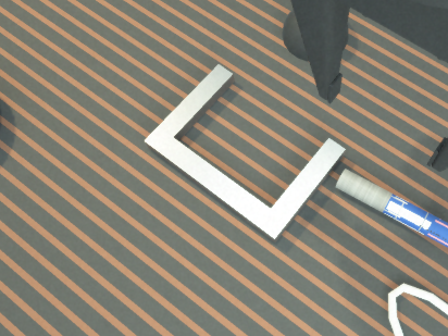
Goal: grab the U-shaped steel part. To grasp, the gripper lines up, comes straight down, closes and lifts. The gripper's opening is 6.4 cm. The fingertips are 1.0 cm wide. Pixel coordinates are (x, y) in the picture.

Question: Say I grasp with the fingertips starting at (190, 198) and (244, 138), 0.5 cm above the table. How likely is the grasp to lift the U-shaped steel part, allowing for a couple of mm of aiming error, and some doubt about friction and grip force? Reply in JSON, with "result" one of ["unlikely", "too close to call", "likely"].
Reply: {"result": "likely"}
